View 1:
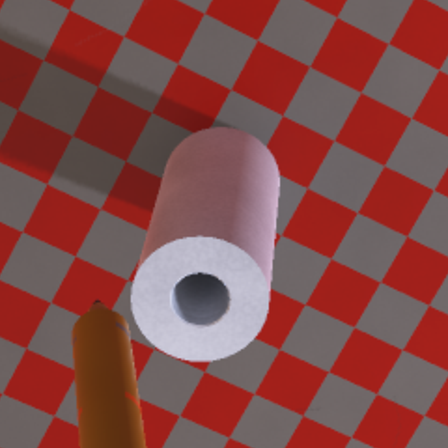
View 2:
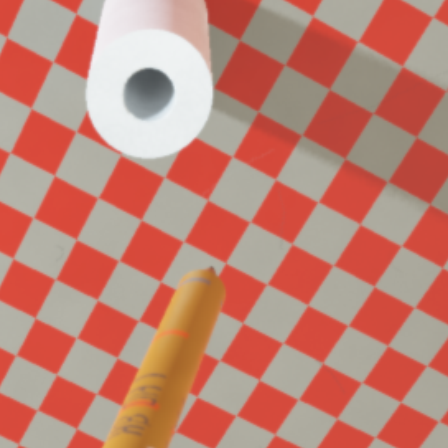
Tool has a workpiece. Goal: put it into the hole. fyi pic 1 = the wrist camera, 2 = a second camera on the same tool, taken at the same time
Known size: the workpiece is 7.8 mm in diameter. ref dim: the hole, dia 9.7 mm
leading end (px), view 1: (97, 302)
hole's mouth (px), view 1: (200, 299)
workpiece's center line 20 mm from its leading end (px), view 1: (103, 364)
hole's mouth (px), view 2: (149, 95)
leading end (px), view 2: (211, 268)
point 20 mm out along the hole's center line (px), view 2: (146, 127)
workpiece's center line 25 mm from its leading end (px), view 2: (186, 328)
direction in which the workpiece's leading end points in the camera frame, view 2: [0.24, -0.53, 0.81]
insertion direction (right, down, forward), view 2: [0.07, -0.56, 0.83]
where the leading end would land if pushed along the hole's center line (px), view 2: (207, 188)
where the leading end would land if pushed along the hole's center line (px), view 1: (128, 203)
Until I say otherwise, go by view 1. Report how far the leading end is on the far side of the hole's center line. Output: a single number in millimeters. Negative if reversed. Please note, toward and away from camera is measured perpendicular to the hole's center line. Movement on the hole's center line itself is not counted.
-14.3
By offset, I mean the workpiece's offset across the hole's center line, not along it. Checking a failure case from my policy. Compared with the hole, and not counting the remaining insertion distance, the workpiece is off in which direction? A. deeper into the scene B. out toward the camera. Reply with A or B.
B
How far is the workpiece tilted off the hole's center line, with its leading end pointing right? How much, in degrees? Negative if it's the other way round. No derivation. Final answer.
-10
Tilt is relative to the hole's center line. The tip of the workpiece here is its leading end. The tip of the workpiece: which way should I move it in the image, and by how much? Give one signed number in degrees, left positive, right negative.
-10°
